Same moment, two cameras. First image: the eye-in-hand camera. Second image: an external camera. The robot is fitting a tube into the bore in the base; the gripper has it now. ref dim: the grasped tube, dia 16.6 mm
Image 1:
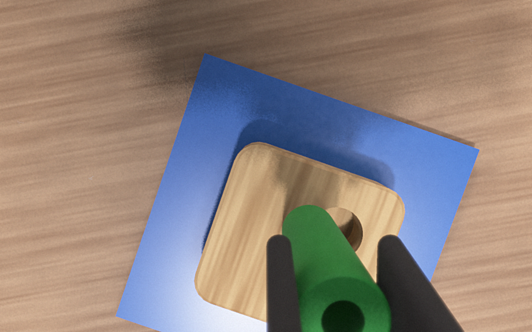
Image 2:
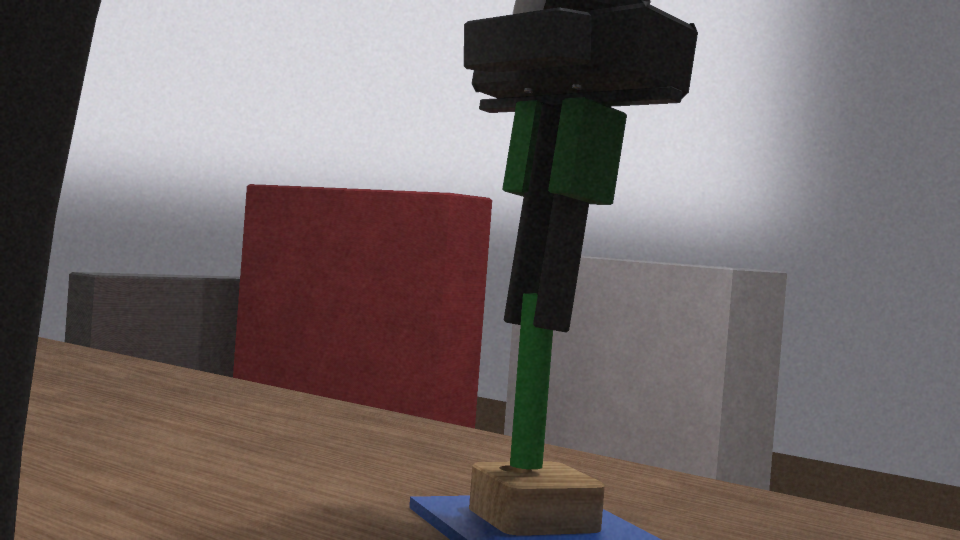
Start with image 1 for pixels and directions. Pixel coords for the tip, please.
(308, 231)
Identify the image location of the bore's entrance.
(336, 233)
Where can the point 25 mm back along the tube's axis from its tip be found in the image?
(315, 247)
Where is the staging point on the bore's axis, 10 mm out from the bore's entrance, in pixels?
(340, 239)
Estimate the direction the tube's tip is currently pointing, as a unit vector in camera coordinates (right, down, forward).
[0.00, -0.07, 1.00]
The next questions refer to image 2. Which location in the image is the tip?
(526, 465)
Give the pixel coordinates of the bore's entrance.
(515, 469)
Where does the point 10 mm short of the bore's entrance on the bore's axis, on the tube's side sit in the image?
(516, 449)
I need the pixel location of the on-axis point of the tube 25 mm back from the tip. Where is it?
(529, 416)
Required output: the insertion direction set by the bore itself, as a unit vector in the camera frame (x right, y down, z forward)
[-0.08, 1.00, 0.02]
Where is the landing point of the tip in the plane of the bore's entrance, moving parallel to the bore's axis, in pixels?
(525, 472)
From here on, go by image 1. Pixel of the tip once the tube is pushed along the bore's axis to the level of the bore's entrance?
(307, 229)
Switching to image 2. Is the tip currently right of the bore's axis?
Yes
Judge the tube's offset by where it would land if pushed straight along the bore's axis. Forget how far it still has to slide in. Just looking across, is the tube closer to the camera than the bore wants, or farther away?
closer
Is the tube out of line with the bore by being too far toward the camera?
Yes
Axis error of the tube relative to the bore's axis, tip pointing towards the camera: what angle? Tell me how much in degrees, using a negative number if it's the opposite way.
0
